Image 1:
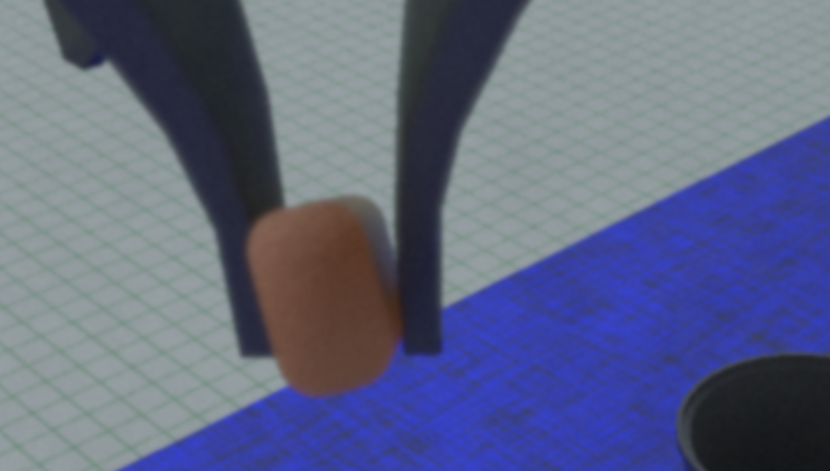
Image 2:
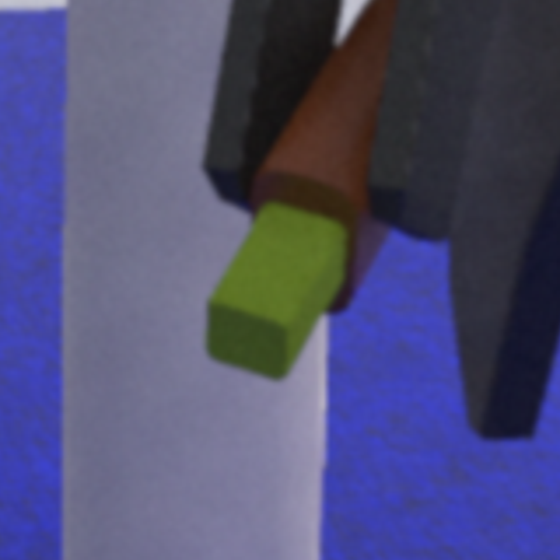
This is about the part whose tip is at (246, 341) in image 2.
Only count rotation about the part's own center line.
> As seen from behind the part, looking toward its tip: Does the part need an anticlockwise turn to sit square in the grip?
no
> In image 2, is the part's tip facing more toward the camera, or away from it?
toward
